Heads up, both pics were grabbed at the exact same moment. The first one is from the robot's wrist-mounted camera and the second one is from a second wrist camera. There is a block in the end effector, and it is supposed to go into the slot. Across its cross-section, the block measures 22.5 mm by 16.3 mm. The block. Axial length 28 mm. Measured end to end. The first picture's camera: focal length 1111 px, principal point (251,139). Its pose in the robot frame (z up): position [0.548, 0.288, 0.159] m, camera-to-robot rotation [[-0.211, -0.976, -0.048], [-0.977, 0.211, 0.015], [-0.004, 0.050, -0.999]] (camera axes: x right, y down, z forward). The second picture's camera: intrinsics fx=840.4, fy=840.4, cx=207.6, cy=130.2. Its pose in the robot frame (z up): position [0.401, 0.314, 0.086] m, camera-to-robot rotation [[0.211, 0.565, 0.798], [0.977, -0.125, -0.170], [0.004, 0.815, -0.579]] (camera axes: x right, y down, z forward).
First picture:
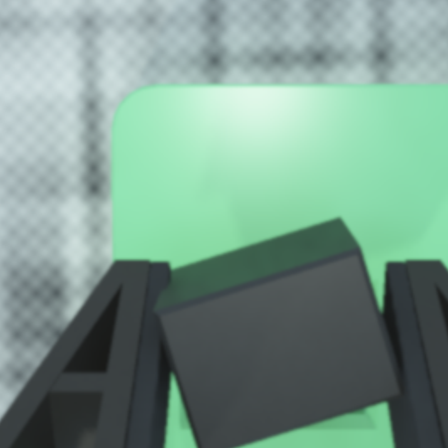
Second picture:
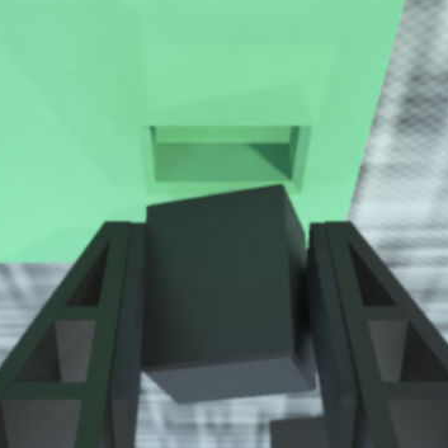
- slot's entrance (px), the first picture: (278,354)
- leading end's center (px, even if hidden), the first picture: (274,302)
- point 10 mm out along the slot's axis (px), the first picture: (280,374)
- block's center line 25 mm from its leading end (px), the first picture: (279,348)
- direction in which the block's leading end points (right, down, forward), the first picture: [0.00, -0.05, 1.00]
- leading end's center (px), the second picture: (227,216)
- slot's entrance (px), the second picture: (224,162)
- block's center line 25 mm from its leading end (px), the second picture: (230,364)
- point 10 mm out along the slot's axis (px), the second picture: (225,216)
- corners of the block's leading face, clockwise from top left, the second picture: (151,204), (280,183), (300,228), (181,245)
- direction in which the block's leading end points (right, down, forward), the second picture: [0.00, -0.82, 0.58]
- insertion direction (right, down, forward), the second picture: [0.00, -0.82, 0.58]
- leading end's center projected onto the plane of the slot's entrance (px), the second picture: (227,188)
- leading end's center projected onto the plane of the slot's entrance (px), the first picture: (274,294)
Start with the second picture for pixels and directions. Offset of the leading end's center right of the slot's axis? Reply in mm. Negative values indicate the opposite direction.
0
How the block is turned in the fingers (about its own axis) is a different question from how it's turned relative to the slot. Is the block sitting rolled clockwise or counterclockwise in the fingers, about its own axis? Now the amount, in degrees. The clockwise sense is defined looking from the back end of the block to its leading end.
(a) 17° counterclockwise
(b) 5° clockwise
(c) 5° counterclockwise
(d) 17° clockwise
a
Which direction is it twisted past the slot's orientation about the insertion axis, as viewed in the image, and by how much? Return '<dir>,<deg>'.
counterclockwise,17
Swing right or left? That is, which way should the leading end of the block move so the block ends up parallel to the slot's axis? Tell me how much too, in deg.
0°
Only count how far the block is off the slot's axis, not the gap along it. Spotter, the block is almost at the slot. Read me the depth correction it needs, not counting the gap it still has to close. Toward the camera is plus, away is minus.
+8 mm
